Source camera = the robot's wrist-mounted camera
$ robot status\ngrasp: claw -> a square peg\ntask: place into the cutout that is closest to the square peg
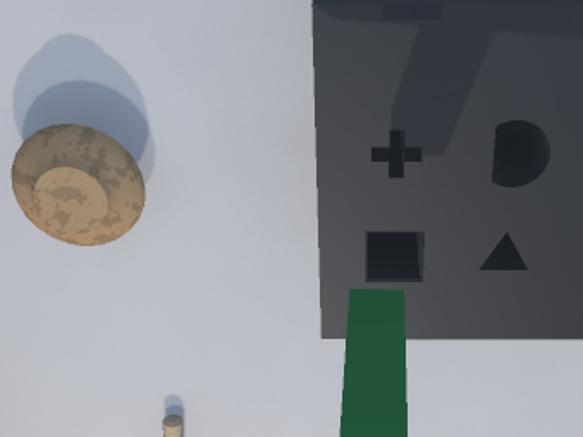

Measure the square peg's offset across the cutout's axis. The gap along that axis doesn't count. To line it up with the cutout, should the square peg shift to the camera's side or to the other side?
the other side
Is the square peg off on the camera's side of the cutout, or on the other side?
the camera's side
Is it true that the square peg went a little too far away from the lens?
No
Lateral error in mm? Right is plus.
-3.6 mm
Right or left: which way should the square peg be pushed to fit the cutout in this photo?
It should be pushed to the right.
